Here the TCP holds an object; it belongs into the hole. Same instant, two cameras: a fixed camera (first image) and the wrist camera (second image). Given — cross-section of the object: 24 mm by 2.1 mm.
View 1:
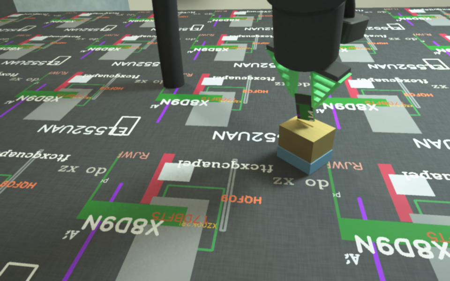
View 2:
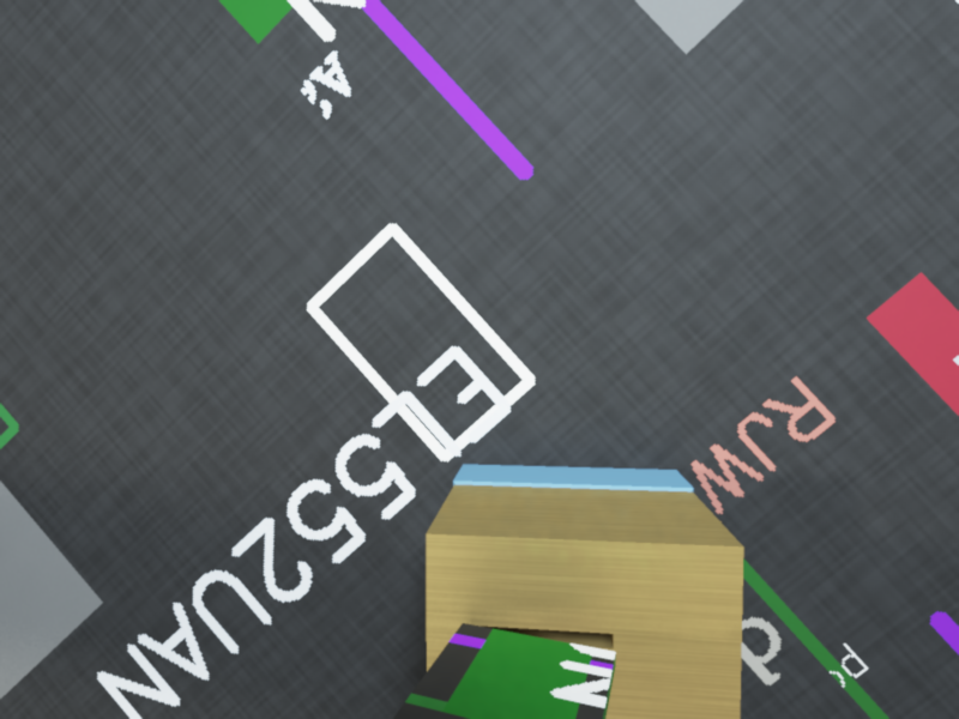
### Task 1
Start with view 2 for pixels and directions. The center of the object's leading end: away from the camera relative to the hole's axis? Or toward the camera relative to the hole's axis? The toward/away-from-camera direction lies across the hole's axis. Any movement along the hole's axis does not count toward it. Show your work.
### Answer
View 2: leading end at [535, 642], hole at [535, 636]
View 1: leading end at [305, 119], hole at [304, 123]
Let g be the gap along the axis, d the offset away from view 2's camera, and s the offset to the right in view 2
s ≈ 0.0 mm
In view 2 it looks 0.8 mm out along the axis: 0.49 g + 0.87 d = 0.8
In view 1 it looks 3.8 mm out along the axis: 0.86 g - 0.41 d - 0.3 s = 3.8
Solving: g = 3.8 mm, d = -1.2 mm
Answer: toward
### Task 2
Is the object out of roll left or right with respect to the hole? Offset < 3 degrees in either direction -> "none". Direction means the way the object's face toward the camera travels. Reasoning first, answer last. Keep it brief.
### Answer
Across its leading end, its midline runs from [463, 628] to [615, 658]
Matched to the hole, that would run from [463, 628] to [615, 658]
So it's rolled about 0°
Answer: none
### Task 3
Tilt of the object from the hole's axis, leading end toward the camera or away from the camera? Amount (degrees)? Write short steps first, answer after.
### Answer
Leading end at [535, 642]
10 mm back along its center line: [518, 681]
If it were straight, that would be at [534, 683]
The difference has a component of 1.0 px away from the camera
At about 7.12 px/mm, that's 1.0 / 7.12 = 0.1 mm
Its back end leans asin(0.1 / 10) = 1° that way, so its leading end points toward the camera
Answer: 1 degree toward
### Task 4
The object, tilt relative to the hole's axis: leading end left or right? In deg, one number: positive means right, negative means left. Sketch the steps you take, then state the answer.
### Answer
Leading end at [535, 642]
10 mm back along its center line: [518, 681]
If it were straight, that would be at [534, 683]
The difference has a component of 16.8 px left
At about 7.38 px/mm, that's 16.8 / 7.38 = 2.3 mm
Its back end leans asin(2.3 / 10) = 13° that way, so its leading end points right
Answer: 13
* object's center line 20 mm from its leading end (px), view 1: [304, 104]
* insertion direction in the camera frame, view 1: [0.04, 0.83, 0.56]
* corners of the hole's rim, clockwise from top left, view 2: [460, 624], [613, 633], [612, 648], [460, 639]
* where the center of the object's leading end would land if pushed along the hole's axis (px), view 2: [536, 629]
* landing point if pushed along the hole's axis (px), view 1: [305, 122]
